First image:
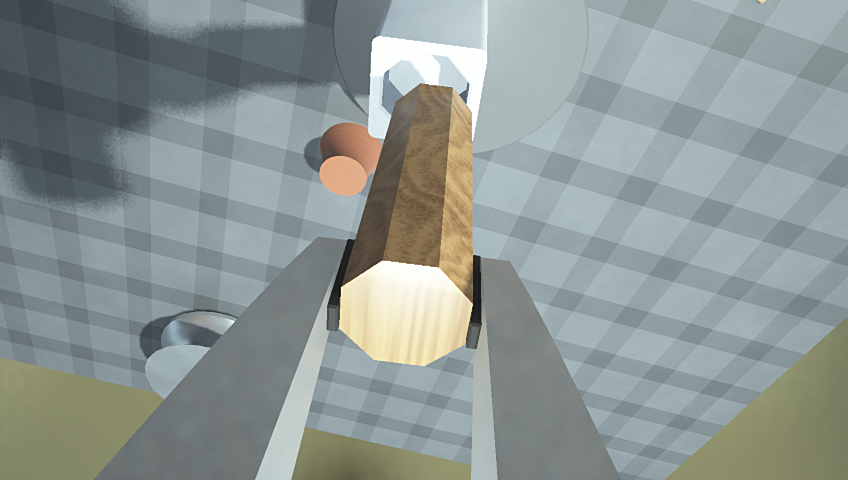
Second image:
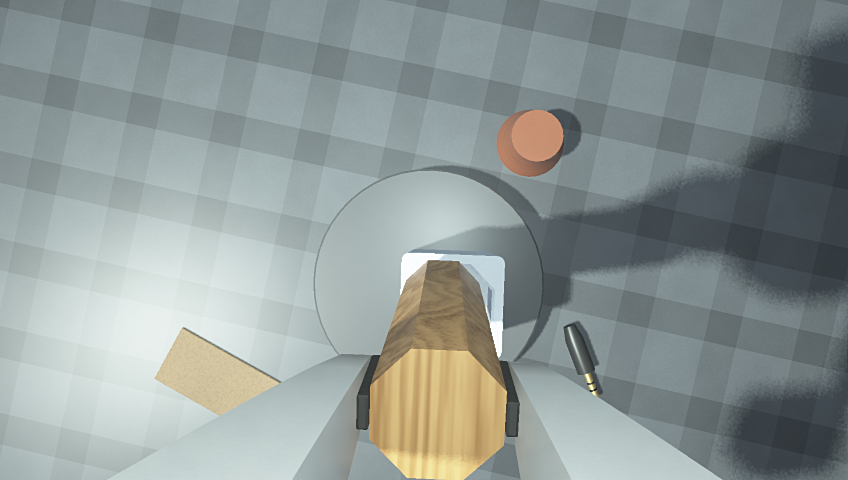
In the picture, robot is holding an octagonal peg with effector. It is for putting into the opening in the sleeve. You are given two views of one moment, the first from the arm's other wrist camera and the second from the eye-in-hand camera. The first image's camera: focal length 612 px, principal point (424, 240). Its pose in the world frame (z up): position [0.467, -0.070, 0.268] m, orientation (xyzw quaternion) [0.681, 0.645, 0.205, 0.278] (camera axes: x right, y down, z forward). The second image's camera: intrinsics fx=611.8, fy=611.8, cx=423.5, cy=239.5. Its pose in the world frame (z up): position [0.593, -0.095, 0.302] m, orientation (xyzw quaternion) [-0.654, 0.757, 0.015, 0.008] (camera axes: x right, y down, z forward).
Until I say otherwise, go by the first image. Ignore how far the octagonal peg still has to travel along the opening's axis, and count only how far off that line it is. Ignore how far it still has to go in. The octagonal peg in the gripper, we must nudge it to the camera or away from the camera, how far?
To the camera, 4.3 mm.
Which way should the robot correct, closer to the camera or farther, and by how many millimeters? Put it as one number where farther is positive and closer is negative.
-4.3 mm
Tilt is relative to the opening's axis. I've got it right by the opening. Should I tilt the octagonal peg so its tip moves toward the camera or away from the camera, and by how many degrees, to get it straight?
Tip toward the camera, 7°
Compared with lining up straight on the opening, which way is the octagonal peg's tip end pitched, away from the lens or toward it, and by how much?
Away from the lens, 7°
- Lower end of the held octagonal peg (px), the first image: (432, 122)
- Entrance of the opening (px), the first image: (424, 96)
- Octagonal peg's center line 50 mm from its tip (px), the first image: (422, 192)
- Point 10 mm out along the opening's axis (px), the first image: (422, 109)
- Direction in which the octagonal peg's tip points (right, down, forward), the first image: [0.07, -0.55, 0.83]
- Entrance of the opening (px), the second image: (451, 305)
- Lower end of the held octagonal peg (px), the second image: (441, 296)
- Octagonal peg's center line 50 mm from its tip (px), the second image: (440, 336)
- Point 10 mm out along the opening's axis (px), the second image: (451, 309)
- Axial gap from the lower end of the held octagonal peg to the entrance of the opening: 9.8 mm
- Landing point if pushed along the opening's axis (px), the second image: (441, 293)
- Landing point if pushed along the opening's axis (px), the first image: (433, 108)
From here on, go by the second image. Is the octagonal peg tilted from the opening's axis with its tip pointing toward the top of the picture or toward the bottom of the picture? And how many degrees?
Up, 7°
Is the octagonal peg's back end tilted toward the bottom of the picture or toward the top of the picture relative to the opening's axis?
Down
